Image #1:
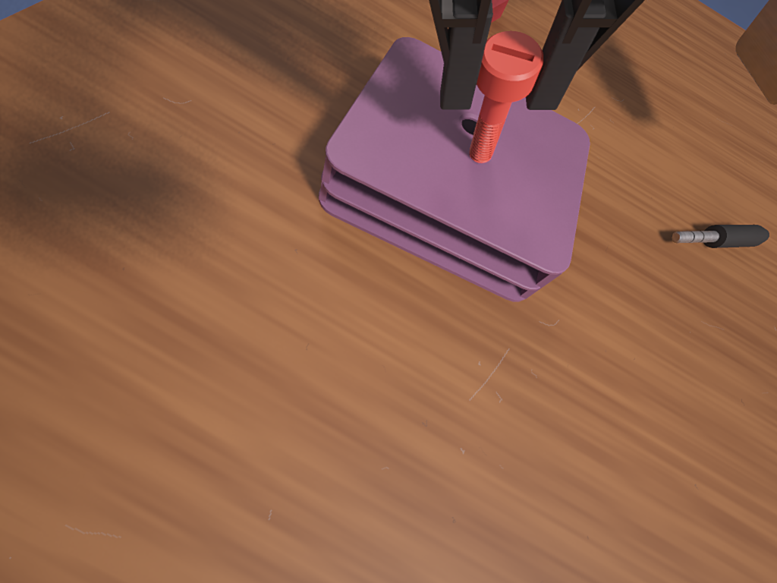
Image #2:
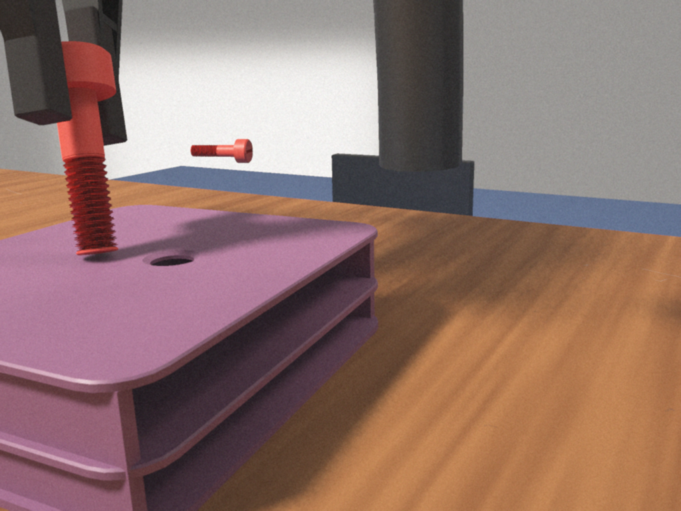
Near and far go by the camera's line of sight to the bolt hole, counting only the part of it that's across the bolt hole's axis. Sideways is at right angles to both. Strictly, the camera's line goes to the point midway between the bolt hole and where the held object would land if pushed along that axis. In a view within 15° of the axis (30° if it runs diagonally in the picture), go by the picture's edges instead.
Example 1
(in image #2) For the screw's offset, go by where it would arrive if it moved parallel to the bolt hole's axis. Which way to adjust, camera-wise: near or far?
Near.

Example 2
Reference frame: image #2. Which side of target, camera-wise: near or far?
Far.

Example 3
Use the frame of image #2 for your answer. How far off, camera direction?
6.0 mm too far from the camera.

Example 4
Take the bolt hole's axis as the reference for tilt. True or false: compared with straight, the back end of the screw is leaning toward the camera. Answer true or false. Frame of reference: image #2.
false

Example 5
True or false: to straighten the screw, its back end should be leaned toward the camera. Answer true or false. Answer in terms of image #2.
true

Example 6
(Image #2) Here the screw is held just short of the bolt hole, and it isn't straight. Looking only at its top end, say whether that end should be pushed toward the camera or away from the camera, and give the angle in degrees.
Toward the camera, 18°

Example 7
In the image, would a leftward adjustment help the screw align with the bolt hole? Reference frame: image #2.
No
